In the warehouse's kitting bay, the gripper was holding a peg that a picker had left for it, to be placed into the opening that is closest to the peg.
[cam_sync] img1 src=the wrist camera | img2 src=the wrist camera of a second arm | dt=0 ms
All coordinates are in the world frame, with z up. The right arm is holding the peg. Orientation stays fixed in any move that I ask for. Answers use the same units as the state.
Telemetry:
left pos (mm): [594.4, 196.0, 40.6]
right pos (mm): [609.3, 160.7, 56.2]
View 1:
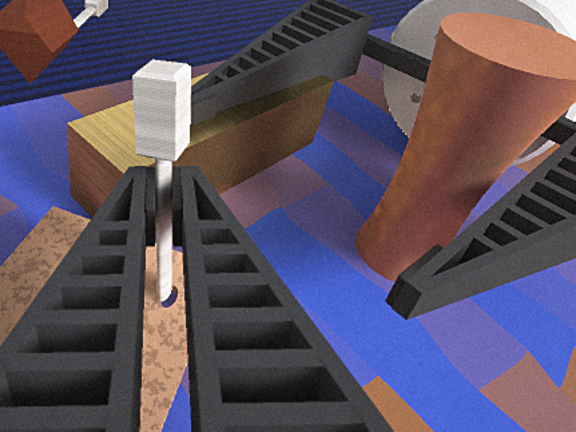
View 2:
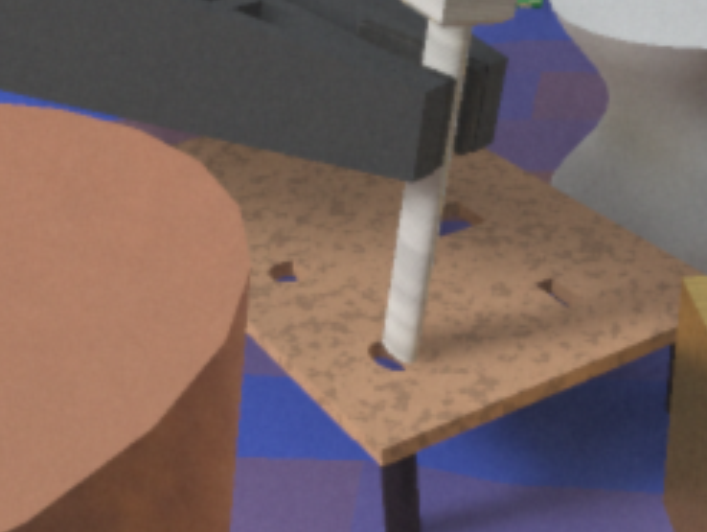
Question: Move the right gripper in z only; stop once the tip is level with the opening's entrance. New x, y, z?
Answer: [609.3, 160.7, 55.6]
